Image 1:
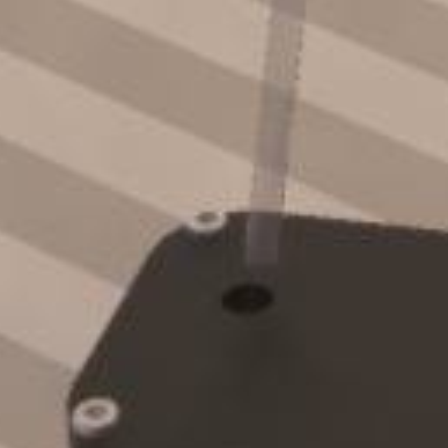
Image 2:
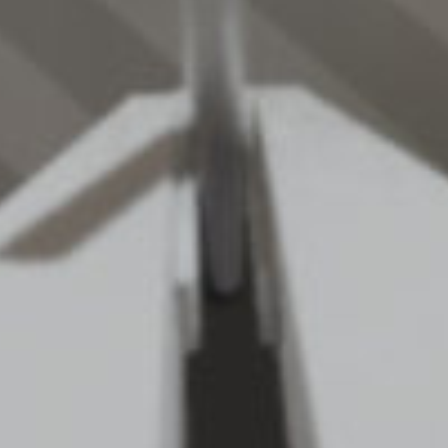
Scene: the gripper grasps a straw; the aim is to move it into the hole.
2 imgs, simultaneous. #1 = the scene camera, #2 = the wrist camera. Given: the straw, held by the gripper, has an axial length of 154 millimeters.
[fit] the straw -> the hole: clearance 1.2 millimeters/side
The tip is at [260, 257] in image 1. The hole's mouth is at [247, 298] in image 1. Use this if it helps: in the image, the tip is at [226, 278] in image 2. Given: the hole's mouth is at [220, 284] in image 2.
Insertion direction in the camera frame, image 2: [0.15, 0.15, 0.98]
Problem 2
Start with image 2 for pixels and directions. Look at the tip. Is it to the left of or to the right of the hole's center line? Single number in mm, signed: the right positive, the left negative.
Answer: 1.7
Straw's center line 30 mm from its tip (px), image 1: [283, 51]
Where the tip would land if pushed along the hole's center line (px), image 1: [261, 295]
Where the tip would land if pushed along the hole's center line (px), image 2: [231, 280]
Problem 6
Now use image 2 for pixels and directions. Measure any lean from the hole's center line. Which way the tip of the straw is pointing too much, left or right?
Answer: It points too much to the left.
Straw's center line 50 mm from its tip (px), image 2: [223, 231]
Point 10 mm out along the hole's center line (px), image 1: [246, 234]
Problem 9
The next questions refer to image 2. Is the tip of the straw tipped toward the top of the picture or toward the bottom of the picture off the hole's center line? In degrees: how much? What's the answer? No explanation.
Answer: Down, 3.2°
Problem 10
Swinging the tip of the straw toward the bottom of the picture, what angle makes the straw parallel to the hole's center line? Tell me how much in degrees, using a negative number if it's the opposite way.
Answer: -3.2
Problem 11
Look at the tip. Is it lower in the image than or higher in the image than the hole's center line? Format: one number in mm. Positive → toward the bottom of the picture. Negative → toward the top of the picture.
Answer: -0.6
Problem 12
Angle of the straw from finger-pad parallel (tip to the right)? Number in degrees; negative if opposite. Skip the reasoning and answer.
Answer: 0.0
